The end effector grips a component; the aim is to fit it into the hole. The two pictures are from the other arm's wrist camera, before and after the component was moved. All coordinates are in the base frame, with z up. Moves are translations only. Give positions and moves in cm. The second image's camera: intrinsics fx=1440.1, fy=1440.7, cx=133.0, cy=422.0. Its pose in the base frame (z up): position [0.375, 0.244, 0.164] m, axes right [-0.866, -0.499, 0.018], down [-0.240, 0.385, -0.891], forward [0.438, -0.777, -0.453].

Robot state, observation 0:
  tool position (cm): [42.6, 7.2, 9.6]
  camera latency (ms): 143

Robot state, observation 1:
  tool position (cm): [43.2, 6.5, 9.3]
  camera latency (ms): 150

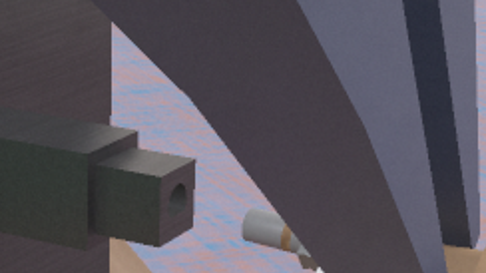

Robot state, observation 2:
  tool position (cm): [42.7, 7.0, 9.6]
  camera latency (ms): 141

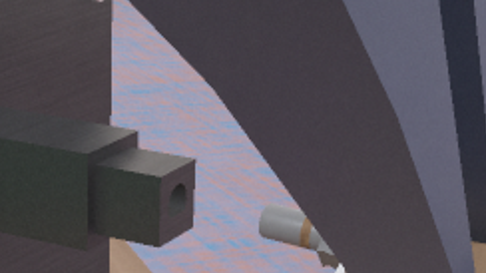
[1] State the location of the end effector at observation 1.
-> [43.2, 6.5, 9.3]
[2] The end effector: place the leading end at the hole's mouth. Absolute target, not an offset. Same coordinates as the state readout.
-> [44.1, 7.0, 9.6]
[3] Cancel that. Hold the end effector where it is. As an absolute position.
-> [42.7, 7.0, 9.6]
